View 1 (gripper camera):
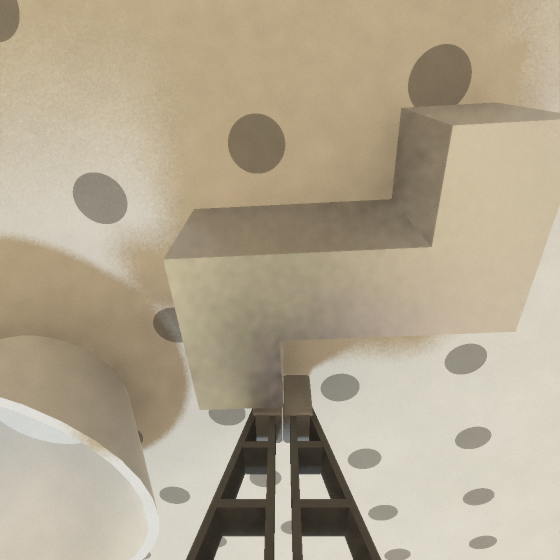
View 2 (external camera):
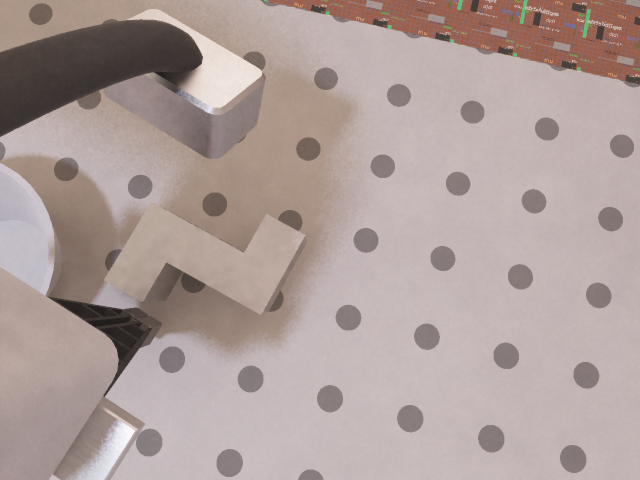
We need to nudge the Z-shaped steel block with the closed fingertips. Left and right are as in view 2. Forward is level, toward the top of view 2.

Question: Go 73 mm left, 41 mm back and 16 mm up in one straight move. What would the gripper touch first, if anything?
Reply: Nothing
